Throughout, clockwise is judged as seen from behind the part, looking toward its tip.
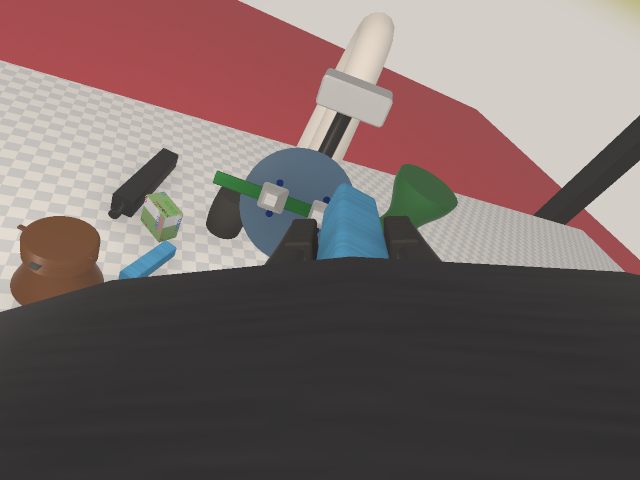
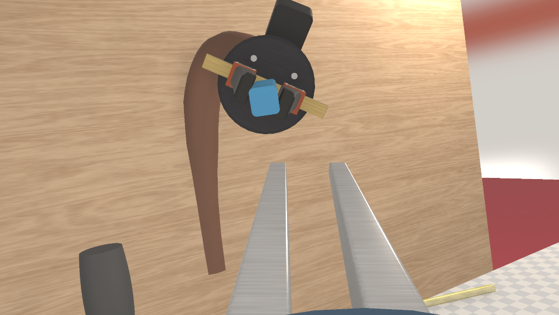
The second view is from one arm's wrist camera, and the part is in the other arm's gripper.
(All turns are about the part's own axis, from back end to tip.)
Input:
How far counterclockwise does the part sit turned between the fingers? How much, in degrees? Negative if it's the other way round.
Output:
-31

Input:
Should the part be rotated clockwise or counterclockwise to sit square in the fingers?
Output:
counterclockwise
